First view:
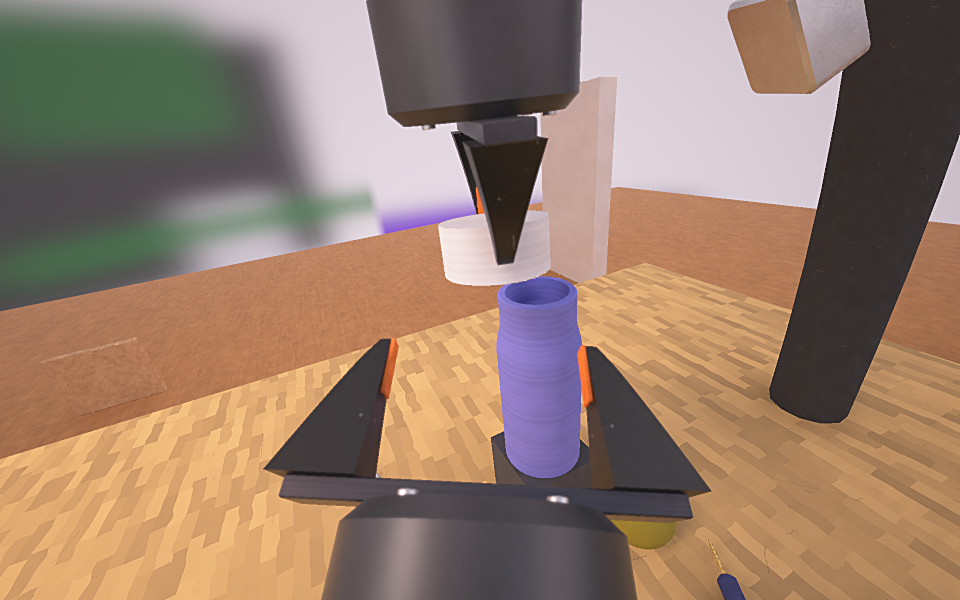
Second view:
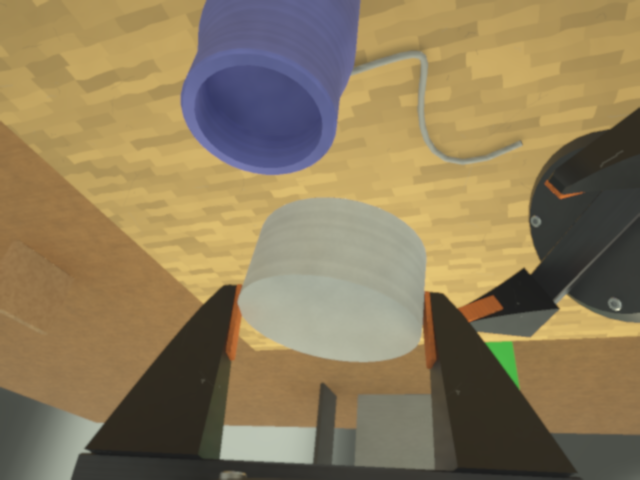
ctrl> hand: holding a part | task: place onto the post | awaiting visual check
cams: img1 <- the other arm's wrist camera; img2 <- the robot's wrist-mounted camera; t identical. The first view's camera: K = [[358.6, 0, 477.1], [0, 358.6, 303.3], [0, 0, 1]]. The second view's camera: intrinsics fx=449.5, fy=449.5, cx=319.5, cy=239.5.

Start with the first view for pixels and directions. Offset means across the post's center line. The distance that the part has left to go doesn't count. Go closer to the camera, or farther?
Farther.
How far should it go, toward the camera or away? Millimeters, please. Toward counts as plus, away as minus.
-31.4 mm
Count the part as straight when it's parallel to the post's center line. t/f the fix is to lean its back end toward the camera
true
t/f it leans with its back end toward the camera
false
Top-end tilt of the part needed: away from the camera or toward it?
The top end needs tilting 5° toward the camera.
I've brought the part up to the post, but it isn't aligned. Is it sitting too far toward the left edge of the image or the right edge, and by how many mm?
The left edge, 19.9 mm
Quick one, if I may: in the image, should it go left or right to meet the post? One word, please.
right
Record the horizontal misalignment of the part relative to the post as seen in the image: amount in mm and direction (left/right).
19.9 mm left
